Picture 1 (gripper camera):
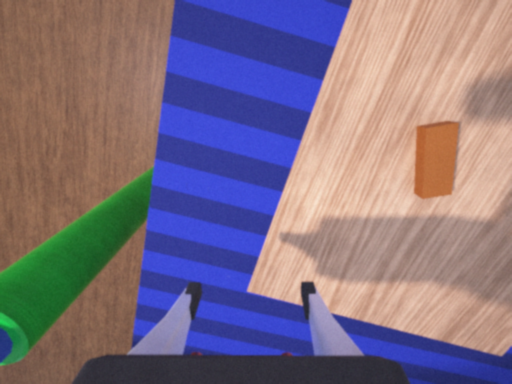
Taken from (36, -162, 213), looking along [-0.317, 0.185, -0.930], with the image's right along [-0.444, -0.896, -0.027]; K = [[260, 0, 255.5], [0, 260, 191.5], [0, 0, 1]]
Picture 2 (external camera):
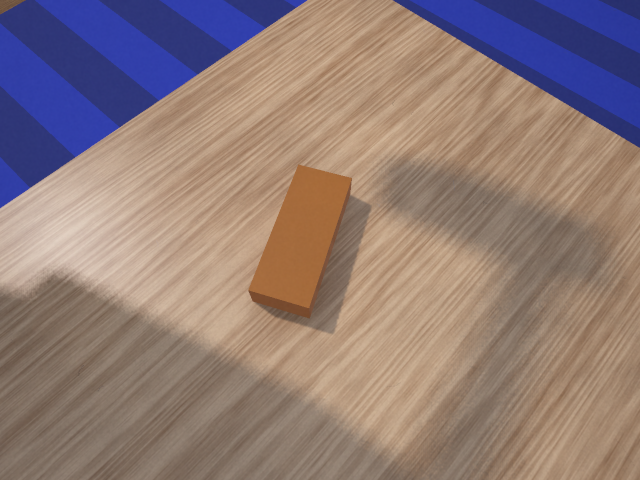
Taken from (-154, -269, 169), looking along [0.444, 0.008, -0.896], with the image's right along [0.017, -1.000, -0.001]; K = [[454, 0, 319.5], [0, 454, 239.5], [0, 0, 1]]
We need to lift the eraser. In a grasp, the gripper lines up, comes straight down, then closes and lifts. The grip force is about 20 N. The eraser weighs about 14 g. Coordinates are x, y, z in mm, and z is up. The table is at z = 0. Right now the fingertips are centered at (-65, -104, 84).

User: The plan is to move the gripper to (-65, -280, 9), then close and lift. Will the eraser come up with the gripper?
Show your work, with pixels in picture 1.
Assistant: Open fingertips: (417, 143) and (499, 141)
Their height above the table: 9 mm
Way in: clear.
The fingers overlap it by 4 mm from their tips.
Width at the pads: 24 mm
Once gripped, the pads press on it about 5° from head-on.
Weight: about 14 g
Center of mass: (434, 160), 15 mm horizontally from the middle of where it's gripped
The pads can hold that.
Answer: Yes.

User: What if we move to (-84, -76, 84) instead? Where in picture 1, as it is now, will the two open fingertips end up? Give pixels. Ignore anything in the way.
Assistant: (180, 322) and (272, 322)

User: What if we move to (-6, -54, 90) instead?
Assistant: (72, 250) and (179, 249)
